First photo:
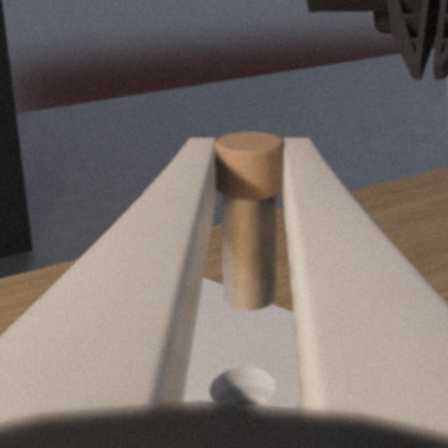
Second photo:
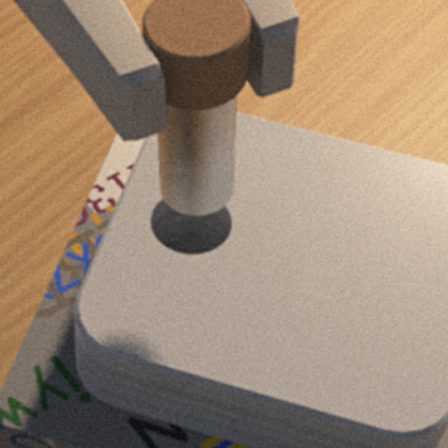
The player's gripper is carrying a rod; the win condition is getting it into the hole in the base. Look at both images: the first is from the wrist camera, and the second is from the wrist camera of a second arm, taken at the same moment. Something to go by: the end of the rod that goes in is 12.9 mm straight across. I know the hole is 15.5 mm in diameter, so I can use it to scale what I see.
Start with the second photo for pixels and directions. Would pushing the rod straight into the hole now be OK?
Not yet. Swing the rod's top 3.6 degrees right, pivoting on its leading end. Move the rod 0.75 cm away from the camera. Then push it straight in.
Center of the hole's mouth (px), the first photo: (242, 387)
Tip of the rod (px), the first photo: (249, 295)
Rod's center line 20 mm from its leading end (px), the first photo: (249, 217)
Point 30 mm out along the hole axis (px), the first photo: (233, 268)
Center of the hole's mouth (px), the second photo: (191, 221)
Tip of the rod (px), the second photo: (197, 186)
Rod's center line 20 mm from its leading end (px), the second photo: (196, 106)
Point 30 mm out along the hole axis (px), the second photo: (201, 111)
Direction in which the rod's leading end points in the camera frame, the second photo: [0.06, 0.53, 0.85]
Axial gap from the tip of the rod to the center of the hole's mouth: 1.93 cm
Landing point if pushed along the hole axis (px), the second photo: (190, 253)
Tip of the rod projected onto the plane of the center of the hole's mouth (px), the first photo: (255, 368)
